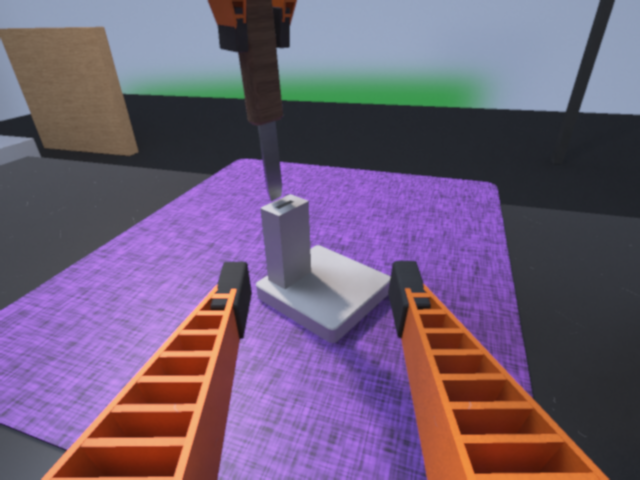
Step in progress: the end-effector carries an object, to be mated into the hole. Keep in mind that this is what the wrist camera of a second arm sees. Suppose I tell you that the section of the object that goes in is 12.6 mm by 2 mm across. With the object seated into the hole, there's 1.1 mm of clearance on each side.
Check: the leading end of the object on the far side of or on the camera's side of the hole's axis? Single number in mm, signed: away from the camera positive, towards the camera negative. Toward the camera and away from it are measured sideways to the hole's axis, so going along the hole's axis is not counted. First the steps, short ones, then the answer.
Tip at (275, 198), hole at (284, 204)
Gap along the axis ≈ 1.8 mm
Pushed straight in, it lands at (276, 201)
Its miss has a component of 4.0 px away from the camera
Scale that way ≈ 0.62 px/mm
Offset = 4.0 / 0.62 = 6.5 mm
=> 6.5
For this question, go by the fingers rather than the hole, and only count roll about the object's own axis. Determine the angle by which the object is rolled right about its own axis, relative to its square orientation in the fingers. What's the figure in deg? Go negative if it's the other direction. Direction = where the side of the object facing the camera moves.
-1
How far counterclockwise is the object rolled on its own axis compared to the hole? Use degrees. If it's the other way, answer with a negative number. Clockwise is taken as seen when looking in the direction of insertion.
-1
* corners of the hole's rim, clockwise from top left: (274, 207), (290, 200), (294, 201), (279, 209)
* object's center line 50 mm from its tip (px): (266, 124)
